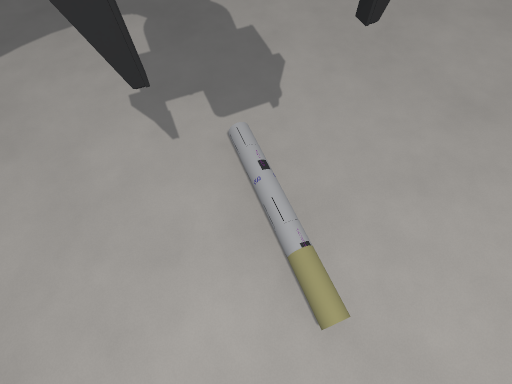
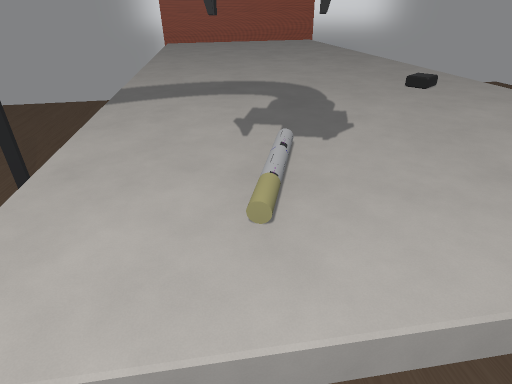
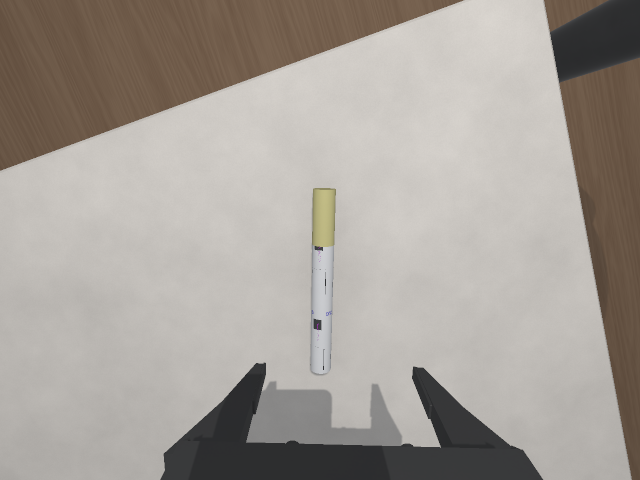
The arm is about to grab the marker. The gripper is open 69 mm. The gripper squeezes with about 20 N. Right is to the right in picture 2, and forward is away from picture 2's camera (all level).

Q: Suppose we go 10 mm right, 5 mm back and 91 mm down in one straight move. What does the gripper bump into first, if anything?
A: Nothing
